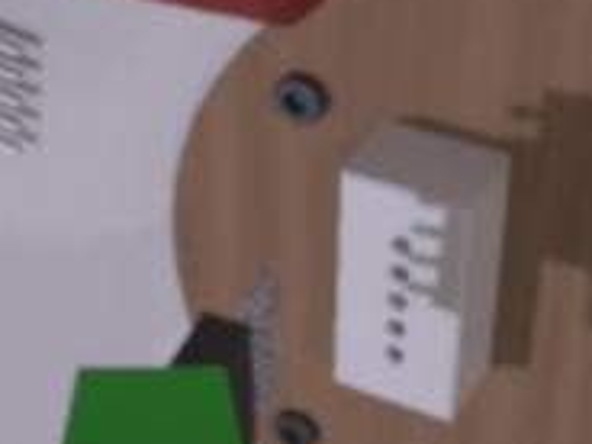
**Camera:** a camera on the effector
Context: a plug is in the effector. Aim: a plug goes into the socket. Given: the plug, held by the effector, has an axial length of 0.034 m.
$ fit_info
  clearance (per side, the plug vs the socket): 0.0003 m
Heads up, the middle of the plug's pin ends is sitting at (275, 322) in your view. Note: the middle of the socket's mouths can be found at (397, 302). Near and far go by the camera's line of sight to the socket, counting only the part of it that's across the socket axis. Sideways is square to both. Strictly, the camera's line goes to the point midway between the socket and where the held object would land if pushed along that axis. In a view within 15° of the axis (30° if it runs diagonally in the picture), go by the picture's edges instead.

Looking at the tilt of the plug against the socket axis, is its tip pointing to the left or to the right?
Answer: left

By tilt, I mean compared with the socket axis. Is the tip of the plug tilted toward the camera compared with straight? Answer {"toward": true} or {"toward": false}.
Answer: {"toward": true}

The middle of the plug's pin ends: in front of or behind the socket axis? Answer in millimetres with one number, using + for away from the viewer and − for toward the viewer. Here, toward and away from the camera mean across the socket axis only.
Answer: -4

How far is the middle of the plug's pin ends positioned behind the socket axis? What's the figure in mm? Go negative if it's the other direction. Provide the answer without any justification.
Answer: -4
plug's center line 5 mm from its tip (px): (252, 359)
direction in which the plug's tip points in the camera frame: [0.46, -0.63, 0.63]
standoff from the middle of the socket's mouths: 15 mm
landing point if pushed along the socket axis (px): (348, 230)
